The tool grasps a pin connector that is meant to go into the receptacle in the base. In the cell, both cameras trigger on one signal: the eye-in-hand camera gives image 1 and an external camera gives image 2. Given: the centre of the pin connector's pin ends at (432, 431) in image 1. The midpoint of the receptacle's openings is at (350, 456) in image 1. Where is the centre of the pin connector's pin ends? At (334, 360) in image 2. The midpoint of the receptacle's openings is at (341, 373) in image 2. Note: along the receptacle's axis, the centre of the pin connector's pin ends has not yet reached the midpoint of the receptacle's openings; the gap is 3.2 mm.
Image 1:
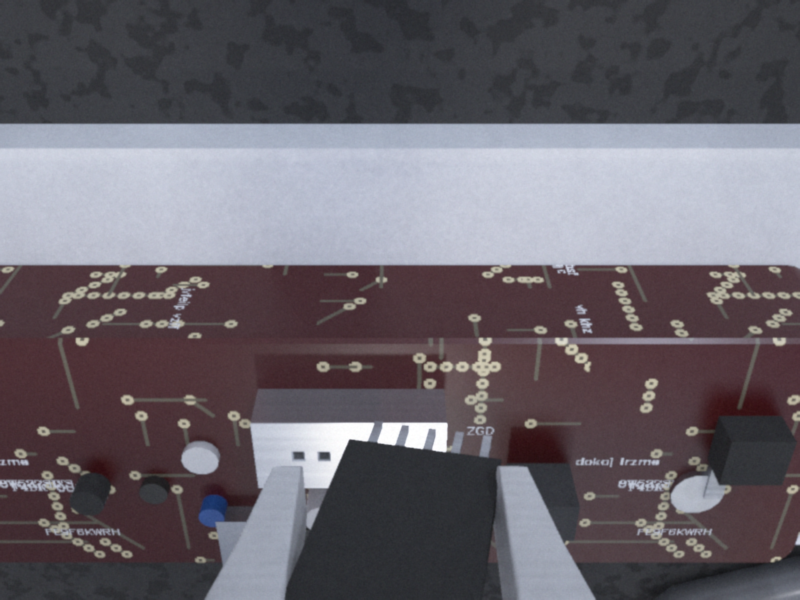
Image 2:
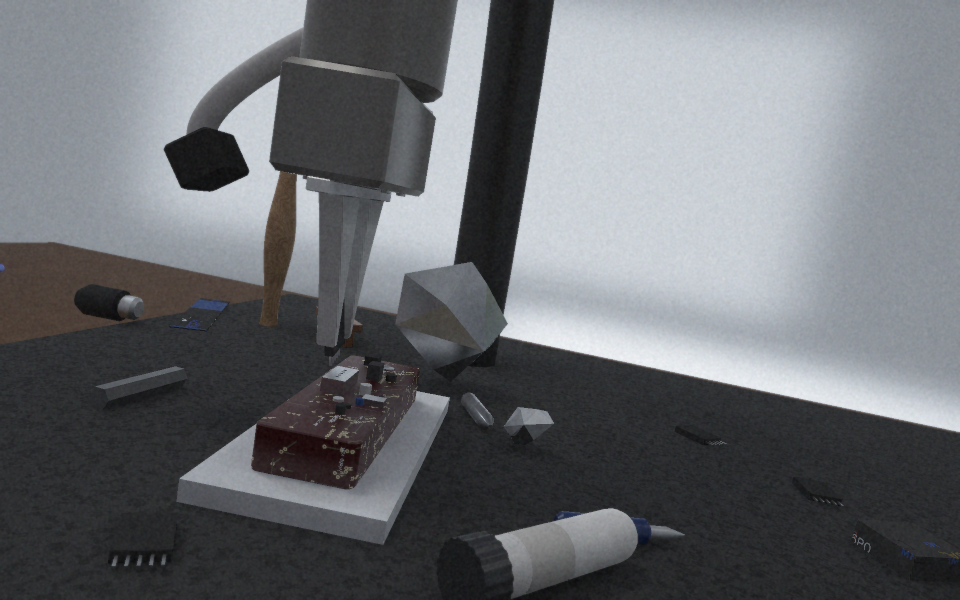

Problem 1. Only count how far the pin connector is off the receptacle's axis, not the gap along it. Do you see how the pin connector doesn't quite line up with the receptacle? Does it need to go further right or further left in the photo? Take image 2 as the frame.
It needs to go further right.
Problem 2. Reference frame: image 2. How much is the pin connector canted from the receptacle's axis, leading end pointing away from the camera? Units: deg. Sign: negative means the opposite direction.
10.2
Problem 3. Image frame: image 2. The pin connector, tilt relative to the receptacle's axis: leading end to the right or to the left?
Right
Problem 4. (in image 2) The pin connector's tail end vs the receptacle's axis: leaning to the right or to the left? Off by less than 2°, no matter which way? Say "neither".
Left
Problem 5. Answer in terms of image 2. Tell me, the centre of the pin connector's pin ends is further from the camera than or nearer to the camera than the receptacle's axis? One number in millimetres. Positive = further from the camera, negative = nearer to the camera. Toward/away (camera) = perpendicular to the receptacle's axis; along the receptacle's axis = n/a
12
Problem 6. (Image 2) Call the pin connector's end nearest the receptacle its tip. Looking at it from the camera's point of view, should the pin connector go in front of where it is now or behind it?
front
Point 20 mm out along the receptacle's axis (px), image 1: (341, 578)
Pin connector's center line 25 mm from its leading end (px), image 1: (390, 579)
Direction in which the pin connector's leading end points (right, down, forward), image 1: [0.20, -0.46, 0.86]
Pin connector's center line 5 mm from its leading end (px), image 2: (334, 351)
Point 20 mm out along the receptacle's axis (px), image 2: (346, 335)
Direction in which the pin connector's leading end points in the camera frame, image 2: [-0.07, 0.94, 0.33]
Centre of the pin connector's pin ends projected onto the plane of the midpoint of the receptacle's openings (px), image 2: (333, 366)
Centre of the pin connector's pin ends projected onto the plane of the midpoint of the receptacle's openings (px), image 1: (431, 415)
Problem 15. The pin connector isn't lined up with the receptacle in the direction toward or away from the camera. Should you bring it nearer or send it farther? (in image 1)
Farther
